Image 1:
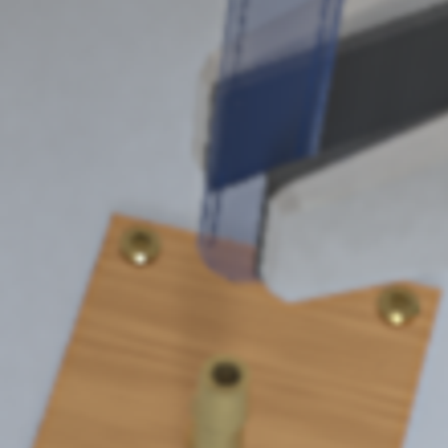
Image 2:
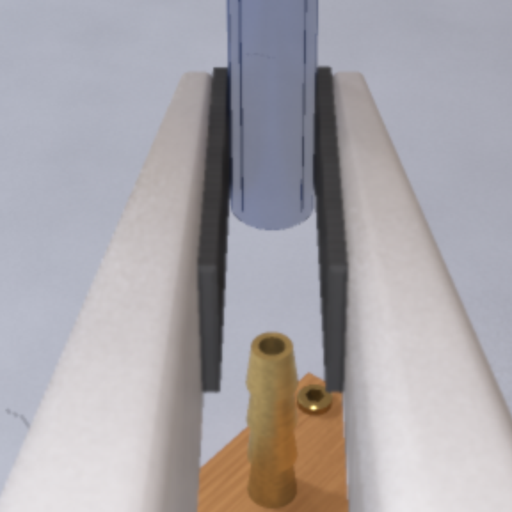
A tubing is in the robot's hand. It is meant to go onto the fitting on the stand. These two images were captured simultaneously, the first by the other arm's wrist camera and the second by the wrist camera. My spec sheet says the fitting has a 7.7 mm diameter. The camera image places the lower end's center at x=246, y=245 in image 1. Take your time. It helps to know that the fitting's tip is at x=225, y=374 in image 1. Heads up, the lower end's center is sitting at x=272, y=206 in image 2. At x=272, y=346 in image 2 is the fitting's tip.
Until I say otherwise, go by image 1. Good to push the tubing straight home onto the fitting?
Yes. It's lined up and straight, so slide it straight on.
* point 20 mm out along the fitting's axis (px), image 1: x=242, y=272
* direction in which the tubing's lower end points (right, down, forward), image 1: [0.01, 0.46, 0.89]
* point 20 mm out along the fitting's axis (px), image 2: x=271, y=235
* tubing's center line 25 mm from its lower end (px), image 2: x=272, y=42
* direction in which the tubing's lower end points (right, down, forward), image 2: [0.01, 0.84, 0.54]
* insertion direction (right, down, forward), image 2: [0.01, 0.84, 0.54]
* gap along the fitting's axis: 24.8 mm
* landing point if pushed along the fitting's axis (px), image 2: x=272, y=346
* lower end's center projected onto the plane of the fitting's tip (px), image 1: x=225, y=374
